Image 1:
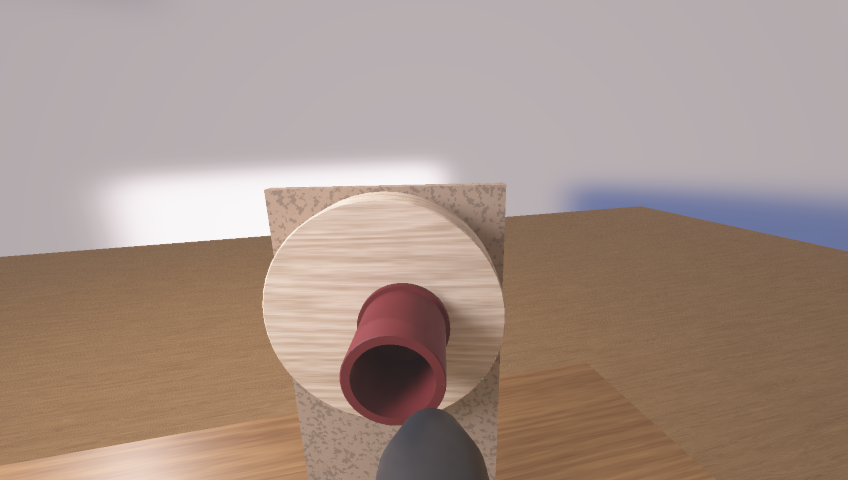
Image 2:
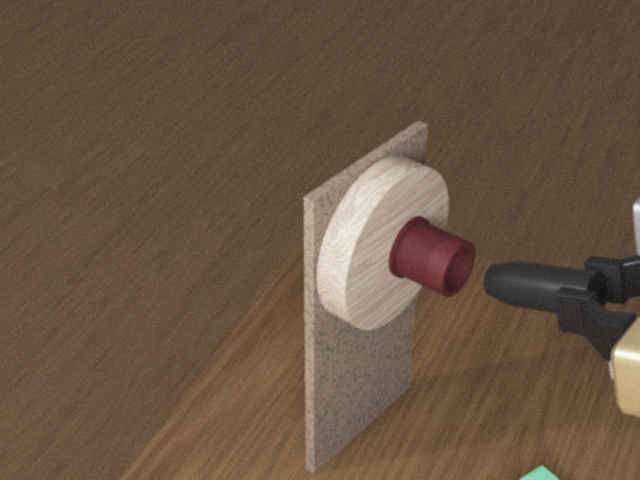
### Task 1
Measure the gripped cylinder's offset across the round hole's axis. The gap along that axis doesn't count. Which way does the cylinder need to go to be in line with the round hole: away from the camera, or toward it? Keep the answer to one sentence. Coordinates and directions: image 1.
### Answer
It needs to go toward the camera.
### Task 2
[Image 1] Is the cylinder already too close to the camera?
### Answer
No
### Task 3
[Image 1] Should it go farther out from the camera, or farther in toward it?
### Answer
Farther in toward the camera, 6 mm.
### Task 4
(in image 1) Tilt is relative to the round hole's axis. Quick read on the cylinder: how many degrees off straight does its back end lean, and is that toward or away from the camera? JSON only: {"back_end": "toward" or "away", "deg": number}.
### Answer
{"back_end": "toward", "deg": 17}
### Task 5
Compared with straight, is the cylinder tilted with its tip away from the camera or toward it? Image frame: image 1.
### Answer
It's tilted with its tip away from the camera.
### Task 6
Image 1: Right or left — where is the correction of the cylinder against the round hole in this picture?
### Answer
Left
